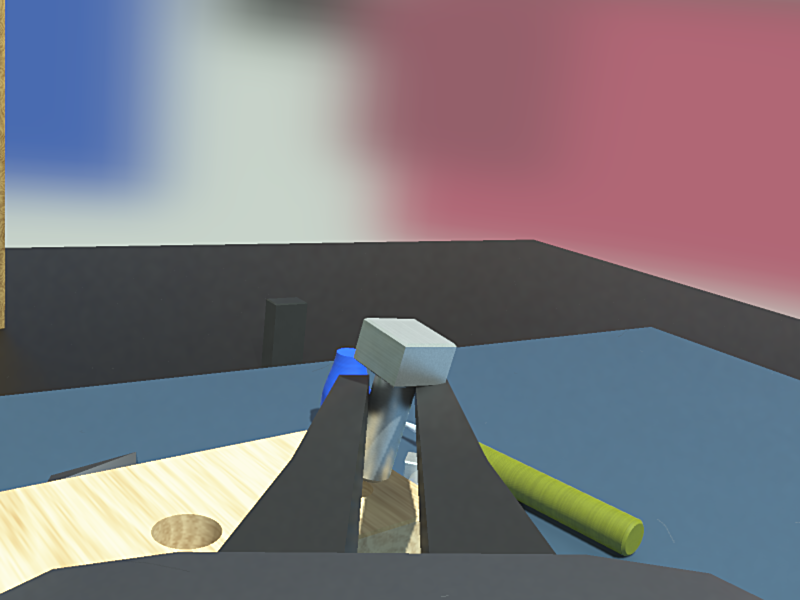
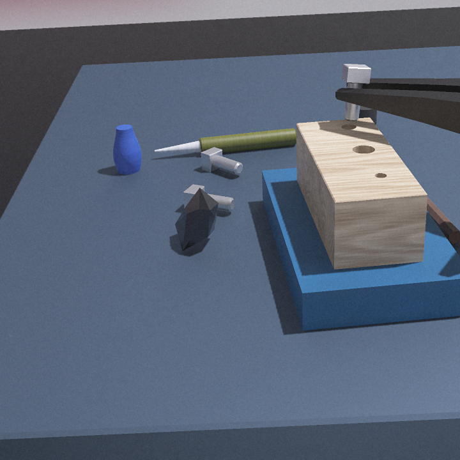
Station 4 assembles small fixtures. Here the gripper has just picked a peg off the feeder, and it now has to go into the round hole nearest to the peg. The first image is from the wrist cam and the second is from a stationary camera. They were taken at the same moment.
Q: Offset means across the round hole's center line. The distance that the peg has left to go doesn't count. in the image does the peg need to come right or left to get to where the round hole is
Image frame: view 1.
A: left

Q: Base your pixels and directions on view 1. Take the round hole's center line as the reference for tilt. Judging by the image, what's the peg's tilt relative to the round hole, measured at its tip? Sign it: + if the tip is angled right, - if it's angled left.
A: -9.3°
